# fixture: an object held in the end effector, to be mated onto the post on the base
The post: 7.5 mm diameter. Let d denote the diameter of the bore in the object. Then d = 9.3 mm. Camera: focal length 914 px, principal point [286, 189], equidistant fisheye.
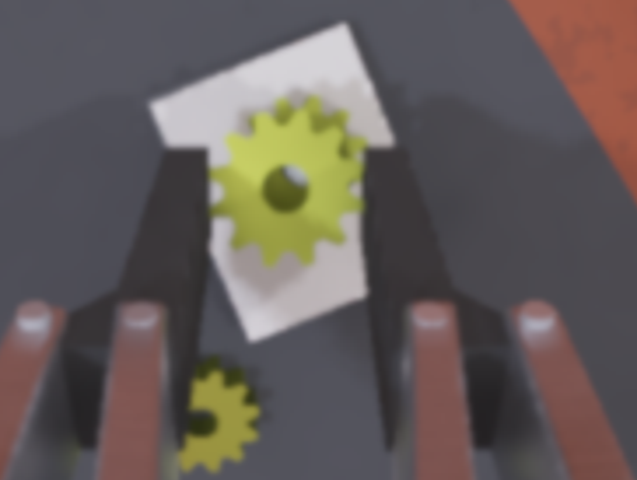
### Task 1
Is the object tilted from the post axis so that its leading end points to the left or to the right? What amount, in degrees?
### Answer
2° right
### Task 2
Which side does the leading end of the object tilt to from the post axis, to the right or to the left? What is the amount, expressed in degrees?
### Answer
2° right
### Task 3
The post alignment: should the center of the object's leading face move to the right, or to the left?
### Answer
right
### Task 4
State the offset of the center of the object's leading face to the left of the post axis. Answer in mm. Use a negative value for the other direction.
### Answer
3.6
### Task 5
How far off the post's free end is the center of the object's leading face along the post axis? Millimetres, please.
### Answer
Can't tell exactly when looking along the axis: probably 0 to 16 mm. A side view would help.
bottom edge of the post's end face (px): [304, 184]
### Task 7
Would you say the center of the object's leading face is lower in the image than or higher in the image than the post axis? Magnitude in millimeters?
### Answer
4.4 mm lower
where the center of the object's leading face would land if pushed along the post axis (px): [286, 187]
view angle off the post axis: 4°
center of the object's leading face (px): [286, 188]
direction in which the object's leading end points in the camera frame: [0.02, -0.01, 1.00]
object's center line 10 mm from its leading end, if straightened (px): [287, 193]
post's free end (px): [304, 165]
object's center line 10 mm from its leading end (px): [285, 189]
